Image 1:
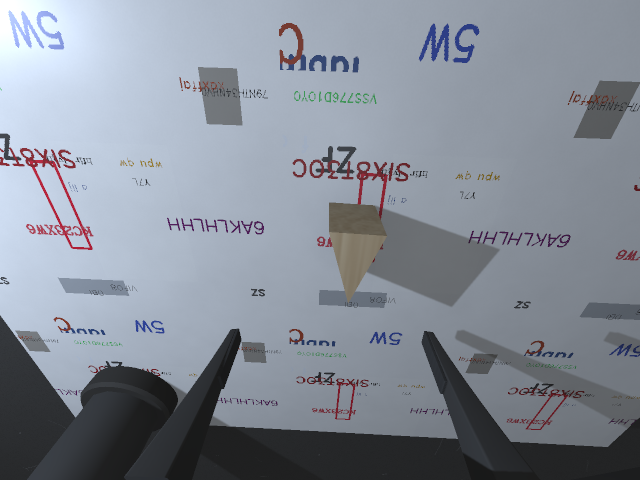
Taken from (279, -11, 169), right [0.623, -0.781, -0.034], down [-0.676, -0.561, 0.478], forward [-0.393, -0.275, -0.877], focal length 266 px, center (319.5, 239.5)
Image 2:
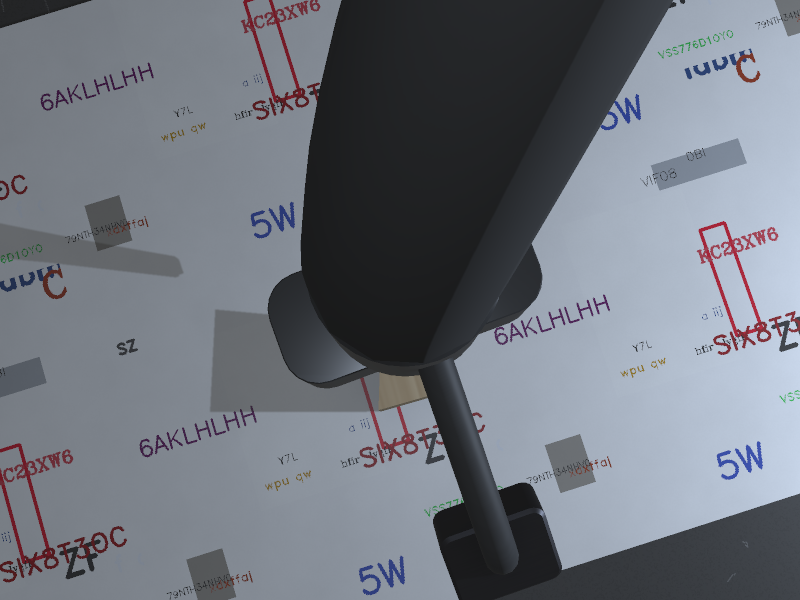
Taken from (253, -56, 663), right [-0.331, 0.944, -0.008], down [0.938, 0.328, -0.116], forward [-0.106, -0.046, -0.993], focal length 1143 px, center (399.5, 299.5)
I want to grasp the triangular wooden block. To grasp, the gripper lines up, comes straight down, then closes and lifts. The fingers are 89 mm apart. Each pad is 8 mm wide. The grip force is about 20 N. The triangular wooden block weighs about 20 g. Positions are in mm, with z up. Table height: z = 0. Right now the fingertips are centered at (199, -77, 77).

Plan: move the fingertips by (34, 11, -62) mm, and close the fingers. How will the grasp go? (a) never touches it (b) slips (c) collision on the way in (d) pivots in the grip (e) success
e
